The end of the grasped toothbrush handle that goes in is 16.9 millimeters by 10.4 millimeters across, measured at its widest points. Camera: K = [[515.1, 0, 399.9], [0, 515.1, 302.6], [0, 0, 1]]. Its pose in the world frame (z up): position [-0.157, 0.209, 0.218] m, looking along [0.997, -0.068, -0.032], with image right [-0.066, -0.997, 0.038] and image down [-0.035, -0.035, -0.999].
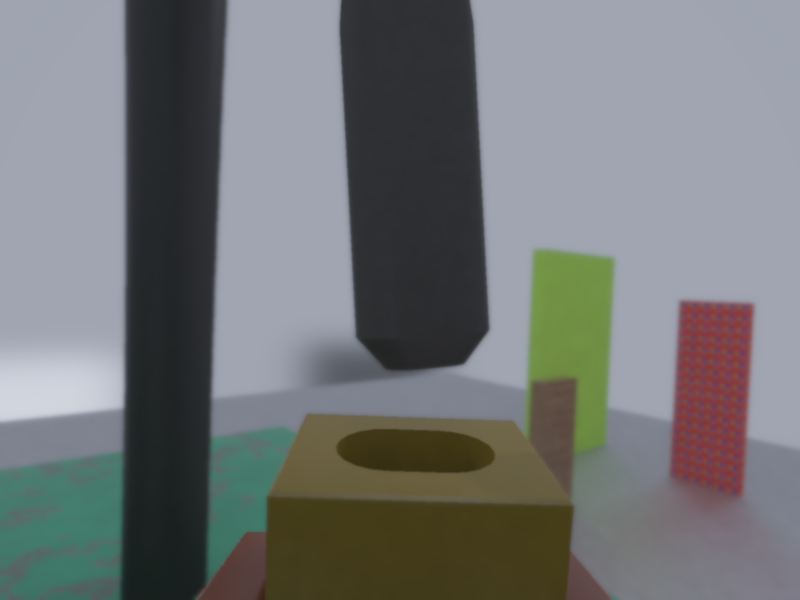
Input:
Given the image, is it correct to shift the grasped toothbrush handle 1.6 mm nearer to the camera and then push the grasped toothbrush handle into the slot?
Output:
No. Tilt the grasped toothbrush handle's tail end 6° to the right and 6° nearer to the camera, pivoting on its leading end. Turn it 16° clockwise, as seen from its tail end. Then make that move, and guide it straight in.
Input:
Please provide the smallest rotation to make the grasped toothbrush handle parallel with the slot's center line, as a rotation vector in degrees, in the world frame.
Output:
[5, -7, 0]
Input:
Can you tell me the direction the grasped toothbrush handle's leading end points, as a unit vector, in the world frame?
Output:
[-0.03, -0.09, -1.00]
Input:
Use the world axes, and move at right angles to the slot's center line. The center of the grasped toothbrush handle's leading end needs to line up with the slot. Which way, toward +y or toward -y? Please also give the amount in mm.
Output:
+y, 0.8 mm
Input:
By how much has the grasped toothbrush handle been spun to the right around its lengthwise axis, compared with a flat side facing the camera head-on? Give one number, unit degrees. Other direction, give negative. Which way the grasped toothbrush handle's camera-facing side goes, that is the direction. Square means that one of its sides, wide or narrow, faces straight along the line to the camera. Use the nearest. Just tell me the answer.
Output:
19
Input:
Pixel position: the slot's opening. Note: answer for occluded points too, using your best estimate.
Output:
[415, 448]
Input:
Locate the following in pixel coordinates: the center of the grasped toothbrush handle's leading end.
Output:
[425, 365]
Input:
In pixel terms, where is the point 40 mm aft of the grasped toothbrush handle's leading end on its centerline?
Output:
[408, 39]
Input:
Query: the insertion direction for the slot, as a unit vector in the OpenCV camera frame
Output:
[-0.04, 0.99, 0.12]
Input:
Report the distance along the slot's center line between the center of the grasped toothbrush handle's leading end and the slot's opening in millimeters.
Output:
10.0 mm
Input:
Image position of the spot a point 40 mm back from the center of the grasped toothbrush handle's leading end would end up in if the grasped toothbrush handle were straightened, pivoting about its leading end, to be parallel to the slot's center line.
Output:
[442, 21]
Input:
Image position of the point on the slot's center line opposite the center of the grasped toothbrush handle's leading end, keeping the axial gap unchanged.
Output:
[419, 368]
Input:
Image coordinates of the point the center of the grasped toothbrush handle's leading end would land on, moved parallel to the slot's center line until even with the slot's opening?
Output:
[421, 444]
